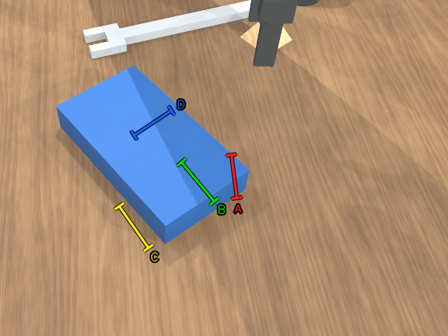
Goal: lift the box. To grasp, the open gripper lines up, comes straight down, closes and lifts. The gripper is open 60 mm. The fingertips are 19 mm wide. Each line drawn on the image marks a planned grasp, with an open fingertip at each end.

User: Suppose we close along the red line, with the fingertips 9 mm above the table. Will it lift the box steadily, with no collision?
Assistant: No
